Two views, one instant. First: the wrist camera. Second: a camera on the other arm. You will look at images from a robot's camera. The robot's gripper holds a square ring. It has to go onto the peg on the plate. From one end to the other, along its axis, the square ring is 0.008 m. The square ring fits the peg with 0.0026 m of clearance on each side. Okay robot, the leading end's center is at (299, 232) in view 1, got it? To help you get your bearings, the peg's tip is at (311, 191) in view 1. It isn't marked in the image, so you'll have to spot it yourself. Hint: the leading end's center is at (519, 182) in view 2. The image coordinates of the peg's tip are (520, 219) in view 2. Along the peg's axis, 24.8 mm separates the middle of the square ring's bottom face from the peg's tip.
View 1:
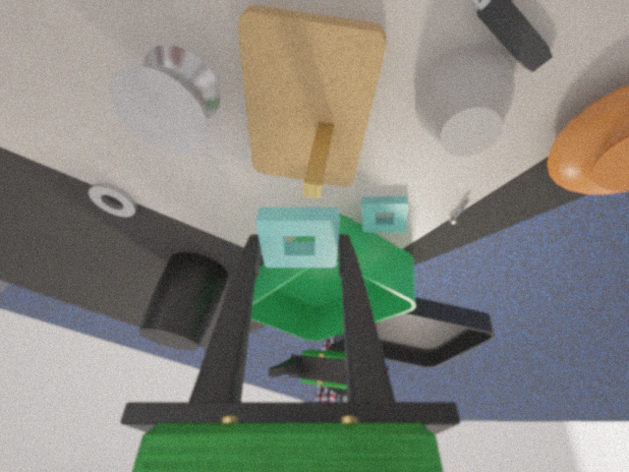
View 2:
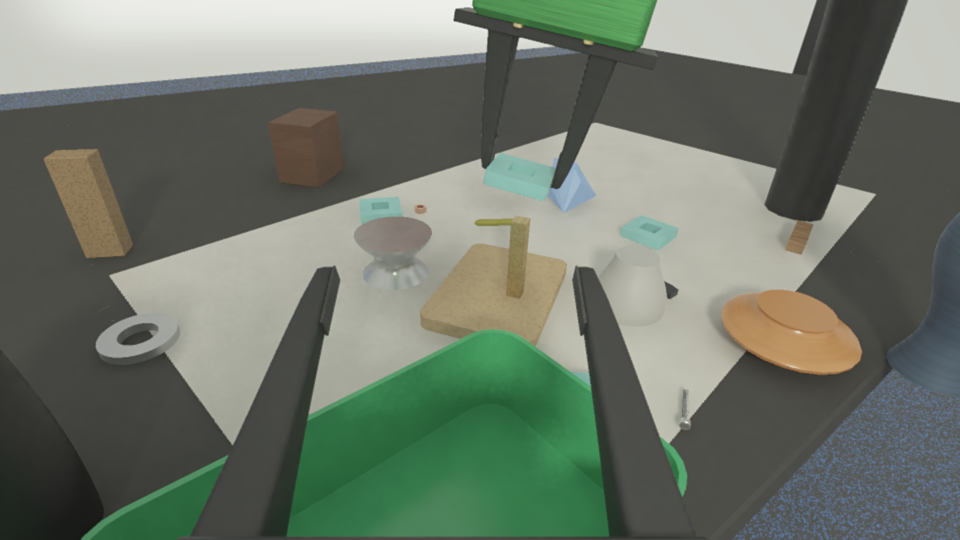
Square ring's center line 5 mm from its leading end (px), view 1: (299, 240)
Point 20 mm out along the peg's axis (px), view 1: (305, 220)
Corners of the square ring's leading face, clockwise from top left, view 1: (257, 206), (339, 206), (334, 254), (267, 254)
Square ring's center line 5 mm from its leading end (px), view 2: (521, 174)
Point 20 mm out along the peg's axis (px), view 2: (523, 188)
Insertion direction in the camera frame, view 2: [-0.03, 0.85, 0.52]
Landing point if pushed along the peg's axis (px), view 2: (516, 221)
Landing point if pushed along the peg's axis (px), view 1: (308, 195)
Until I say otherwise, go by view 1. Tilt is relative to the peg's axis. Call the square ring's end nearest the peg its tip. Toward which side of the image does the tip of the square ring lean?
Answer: Left
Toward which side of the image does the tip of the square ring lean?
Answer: Left
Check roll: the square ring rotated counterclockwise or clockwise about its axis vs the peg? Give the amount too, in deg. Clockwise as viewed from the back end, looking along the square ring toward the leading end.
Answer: Counterclockwise, 5°
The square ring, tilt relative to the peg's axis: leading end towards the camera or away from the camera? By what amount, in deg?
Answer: Away, 3°
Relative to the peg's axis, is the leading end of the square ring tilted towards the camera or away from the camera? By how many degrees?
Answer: Away, 3°
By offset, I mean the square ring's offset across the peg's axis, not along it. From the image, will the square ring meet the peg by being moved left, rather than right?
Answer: No
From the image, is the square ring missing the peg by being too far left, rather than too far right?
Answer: Yes
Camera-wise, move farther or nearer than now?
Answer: Nearer
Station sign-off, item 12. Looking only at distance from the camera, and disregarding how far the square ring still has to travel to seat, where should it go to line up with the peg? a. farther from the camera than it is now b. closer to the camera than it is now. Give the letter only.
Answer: b
